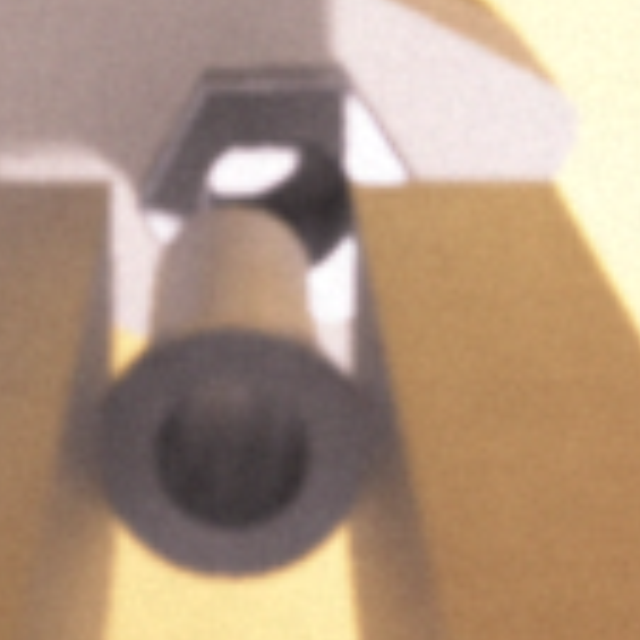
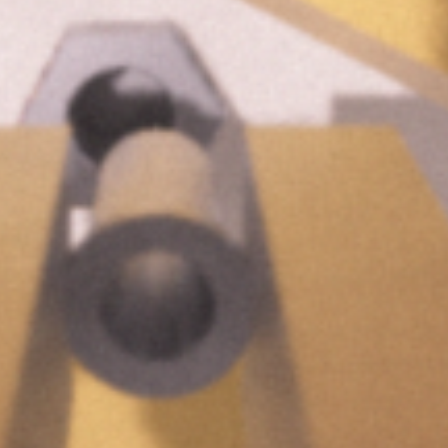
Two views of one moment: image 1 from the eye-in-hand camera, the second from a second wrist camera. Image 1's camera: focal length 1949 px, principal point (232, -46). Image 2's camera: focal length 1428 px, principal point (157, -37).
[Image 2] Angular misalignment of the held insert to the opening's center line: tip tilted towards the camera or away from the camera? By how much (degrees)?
0°
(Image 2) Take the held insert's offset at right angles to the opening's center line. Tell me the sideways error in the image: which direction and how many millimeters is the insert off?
Right, 3.7 mm
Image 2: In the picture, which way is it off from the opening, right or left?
right
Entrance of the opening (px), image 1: (280, 206)
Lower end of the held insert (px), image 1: (232, 283)
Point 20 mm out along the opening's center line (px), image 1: (290, 300)
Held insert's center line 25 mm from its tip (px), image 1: (232, 447)
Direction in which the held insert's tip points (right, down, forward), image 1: [0.00, -0.17, 0.99]
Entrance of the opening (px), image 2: (122, 122)
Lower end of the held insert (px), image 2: (157, 186)
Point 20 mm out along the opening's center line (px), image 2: (114, 186)
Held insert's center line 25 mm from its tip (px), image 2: (157, 301)
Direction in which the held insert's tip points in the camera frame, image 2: [0.00, -0.17, 0.99]
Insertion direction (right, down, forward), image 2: [0.01, -0.17, 0.99]
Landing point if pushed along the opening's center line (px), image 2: (159, 127)
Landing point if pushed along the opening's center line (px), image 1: (230, 198)
